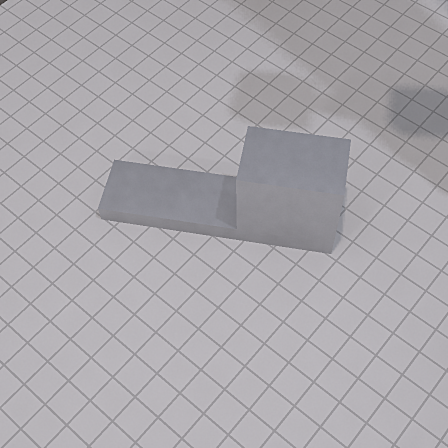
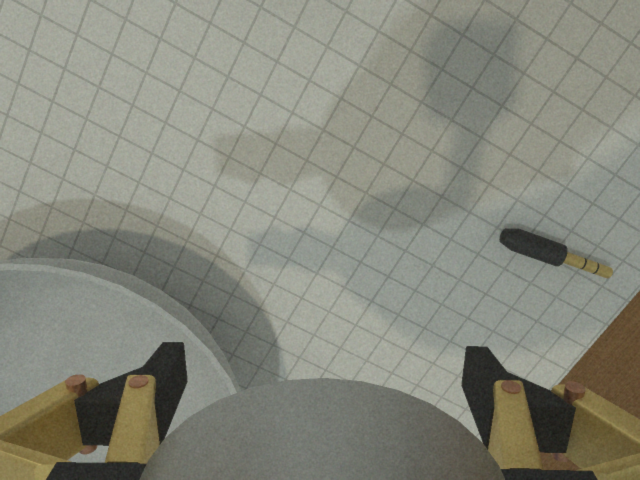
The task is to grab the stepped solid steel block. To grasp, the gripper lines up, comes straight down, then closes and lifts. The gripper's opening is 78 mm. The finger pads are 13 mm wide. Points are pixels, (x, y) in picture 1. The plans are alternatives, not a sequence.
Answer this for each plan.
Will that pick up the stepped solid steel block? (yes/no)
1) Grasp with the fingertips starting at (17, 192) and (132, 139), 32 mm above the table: no
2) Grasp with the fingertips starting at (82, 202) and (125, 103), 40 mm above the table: no
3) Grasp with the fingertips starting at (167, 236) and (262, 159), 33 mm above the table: no
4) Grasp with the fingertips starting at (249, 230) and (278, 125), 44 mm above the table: yes
